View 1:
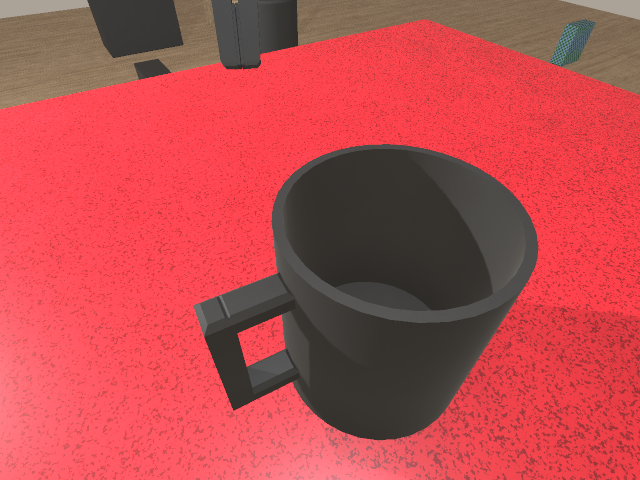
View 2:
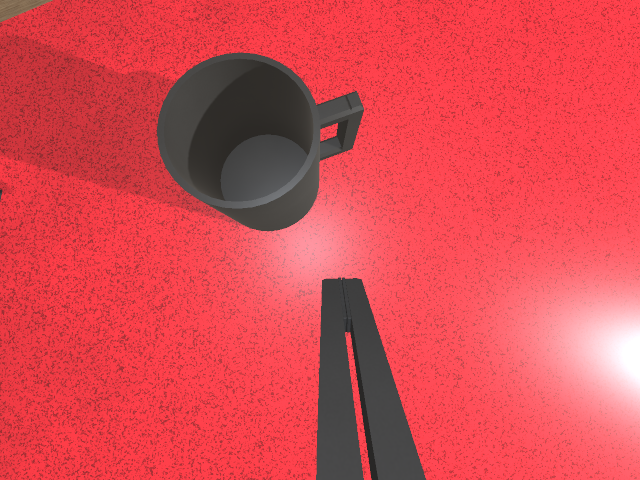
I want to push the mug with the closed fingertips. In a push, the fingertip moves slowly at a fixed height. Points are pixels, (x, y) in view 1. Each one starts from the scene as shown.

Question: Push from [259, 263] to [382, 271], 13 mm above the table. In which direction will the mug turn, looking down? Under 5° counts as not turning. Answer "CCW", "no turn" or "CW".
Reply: CW

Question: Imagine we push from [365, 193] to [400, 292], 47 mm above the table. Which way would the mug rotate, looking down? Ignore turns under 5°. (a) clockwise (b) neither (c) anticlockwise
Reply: a

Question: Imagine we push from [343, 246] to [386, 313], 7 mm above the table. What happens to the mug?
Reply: It slides, and turns clockwise by about 15° (seen from above).

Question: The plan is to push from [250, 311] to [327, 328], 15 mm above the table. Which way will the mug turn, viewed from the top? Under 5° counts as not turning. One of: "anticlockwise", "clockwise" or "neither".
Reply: neither

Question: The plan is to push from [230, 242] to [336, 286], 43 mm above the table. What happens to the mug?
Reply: It slides along with almost no turn.

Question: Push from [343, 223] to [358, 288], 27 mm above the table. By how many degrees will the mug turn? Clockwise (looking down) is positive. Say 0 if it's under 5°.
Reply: 0

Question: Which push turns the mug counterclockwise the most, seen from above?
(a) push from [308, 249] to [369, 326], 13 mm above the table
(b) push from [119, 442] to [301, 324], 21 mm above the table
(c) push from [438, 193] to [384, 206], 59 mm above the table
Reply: (c)
